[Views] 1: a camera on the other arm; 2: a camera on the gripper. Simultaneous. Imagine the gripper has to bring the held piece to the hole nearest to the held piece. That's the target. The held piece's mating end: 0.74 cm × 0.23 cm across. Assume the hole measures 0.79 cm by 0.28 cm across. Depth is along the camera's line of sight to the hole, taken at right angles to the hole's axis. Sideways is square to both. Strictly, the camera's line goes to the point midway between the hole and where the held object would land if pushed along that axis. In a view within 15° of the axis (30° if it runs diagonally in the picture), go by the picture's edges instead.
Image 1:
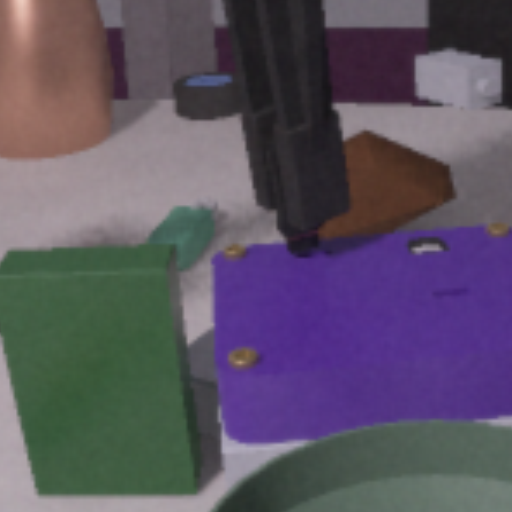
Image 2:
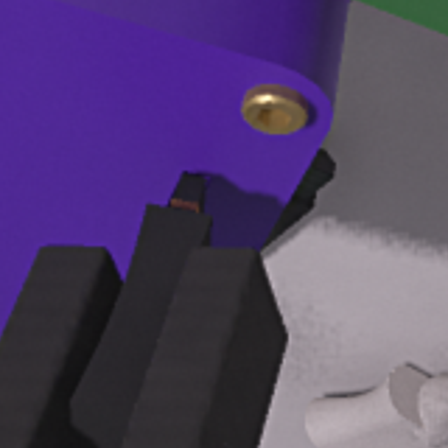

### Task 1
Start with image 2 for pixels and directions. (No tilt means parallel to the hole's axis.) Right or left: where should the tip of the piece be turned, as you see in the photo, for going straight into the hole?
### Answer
left
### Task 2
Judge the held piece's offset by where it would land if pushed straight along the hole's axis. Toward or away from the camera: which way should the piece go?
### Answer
Away from the camera
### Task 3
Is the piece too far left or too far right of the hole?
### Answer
right
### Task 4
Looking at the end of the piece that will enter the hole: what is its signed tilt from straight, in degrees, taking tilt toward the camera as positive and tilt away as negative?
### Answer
-7°
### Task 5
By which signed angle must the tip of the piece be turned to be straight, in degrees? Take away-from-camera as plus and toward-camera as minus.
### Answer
-7°
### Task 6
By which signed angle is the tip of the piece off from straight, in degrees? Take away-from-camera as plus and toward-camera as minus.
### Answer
+7°
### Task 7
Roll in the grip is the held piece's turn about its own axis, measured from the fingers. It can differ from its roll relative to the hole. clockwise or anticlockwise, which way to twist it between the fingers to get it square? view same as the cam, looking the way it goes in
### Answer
anticlockwise
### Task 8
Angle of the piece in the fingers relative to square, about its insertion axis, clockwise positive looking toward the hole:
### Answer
+16°
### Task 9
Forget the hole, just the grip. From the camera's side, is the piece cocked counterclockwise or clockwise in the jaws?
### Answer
clockwise
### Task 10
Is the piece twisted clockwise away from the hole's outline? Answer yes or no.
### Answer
No
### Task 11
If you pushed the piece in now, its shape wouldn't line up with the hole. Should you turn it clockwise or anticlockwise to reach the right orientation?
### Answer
Turn it clockwise.
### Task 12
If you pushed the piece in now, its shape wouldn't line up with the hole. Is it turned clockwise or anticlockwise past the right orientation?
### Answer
It's turned anticlockwise past it.
